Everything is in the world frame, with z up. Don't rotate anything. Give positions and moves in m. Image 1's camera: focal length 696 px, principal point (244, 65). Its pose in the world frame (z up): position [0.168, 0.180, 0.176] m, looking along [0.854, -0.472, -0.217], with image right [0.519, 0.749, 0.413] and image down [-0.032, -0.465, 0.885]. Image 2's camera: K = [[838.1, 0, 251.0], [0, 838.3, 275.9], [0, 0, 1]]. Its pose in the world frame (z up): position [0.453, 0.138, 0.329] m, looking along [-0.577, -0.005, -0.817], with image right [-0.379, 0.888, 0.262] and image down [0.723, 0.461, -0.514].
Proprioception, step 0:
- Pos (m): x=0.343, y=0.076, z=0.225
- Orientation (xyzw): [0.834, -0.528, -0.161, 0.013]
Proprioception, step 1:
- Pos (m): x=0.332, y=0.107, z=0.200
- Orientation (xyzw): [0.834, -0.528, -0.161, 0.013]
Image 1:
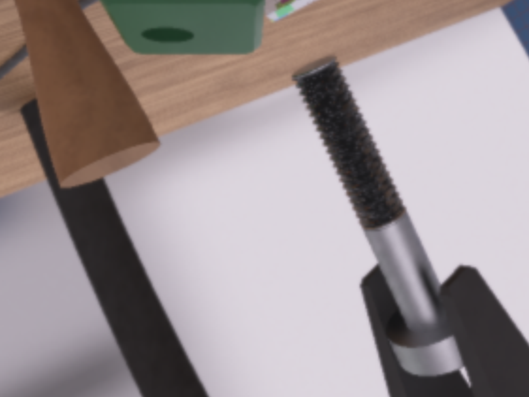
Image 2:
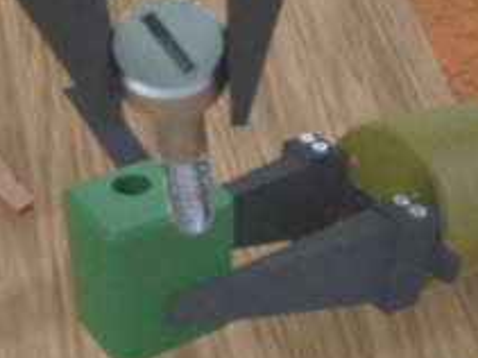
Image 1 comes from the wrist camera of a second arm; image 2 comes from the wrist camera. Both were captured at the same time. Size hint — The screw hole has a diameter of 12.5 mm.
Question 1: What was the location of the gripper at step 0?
x=0.343, y=0.076, z=0.225
